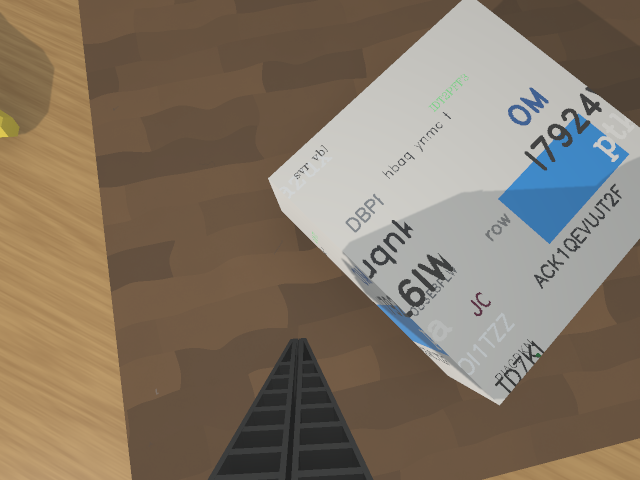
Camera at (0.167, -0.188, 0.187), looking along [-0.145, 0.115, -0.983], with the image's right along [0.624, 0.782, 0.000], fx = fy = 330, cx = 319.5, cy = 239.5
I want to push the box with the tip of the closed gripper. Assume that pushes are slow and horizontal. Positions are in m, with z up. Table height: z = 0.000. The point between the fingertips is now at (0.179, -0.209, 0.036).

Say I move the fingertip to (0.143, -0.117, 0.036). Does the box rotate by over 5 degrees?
Yes

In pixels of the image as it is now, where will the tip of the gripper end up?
(401, 169)

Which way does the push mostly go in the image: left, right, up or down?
up

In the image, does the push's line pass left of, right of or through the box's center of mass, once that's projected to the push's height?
Left of it
